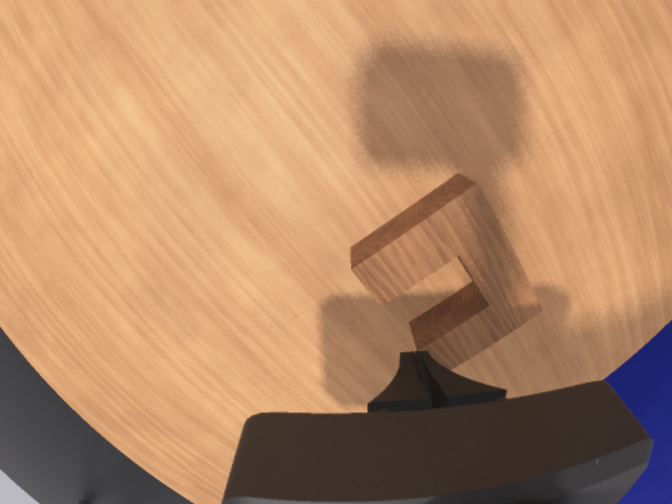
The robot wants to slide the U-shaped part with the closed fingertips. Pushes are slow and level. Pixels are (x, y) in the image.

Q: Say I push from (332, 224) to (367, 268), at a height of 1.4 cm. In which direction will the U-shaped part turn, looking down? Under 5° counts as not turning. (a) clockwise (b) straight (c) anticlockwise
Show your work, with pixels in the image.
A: In the image, it goes mostly down.
The center of mass is at (457, 275).
The push's line passes left of the center of mass.
Pushing down, left of the center of mass, turns it counterclockwise.
Answer: c
